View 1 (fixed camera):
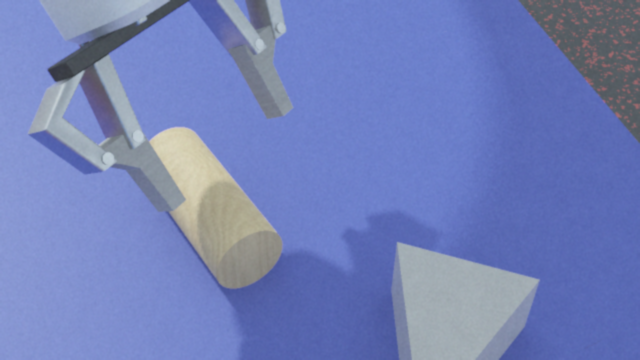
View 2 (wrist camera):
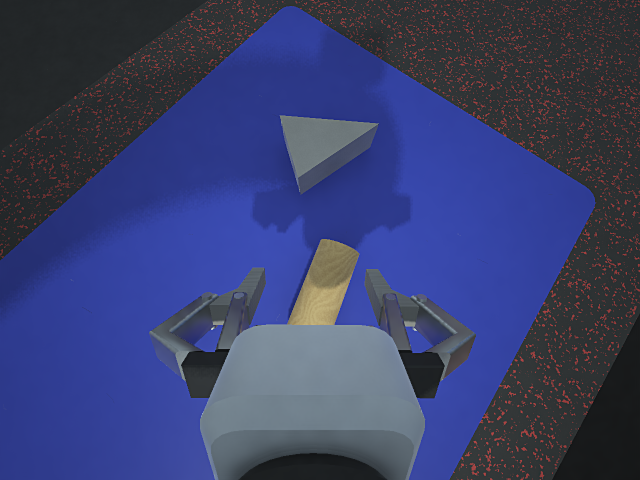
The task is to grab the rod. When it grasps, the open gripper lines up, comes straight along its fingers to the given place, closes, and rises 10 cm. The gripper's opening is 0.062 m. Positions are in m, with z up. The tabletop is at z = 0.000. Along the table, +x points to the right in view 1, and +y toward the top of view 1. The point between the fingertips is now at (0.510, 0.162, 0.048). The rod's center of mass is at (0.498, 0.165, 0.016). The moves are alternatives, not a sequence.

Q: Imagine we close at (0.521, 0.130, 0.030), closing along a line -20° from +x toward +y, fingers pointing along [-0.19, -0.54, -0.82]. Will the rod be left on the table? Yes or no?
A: Yes

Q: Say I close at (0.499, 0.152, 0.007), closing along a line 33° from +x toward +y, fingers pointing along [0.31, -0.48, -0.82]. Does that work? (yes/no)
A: yes

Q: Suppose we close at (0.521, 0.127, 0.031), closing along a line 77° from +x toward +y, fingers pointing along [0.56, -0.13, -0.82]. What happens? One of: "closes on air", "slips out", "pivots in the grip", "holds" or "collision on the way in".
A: slips out

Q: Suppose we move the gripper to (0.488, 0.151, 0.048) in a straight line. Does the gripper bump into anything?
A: No

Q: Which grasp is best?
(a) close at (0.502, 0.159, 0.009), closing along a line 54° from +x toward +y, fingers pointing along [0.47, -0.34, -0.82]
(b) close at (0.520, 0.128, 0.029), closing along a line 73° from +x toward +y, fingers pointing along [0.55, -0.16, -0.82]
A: (a)

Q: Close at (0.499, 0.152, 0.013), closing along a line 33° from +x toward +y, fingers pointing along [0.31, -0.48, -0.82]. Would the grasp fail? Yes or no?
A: No

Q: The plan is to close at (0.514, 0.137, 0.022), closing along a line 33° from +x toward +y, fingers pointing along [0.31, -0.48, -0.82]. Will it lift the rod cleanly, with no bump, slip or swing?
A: Yes

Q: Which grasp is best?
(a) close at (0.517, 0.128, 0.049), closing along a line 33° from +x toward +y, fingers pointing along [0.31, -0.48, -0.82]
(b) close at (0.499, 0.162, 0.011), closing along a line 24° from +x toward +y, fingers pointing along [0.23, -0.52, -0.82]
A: (b)

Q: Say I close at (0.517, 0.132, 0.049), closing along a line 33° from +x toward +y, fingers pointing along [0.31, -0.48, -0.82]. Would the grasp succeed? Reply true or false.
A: false

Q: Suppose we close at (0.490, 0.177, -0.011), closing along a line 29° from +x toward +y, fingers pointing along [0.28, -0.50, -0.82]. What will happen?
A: A finger hits the table on the way in.

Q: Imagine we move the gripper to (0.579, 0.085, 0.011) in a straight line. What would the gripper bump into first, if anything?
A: The triangular block

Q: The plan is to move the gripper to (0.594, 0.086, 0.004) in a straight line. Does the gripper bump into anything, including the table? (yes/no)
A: yes
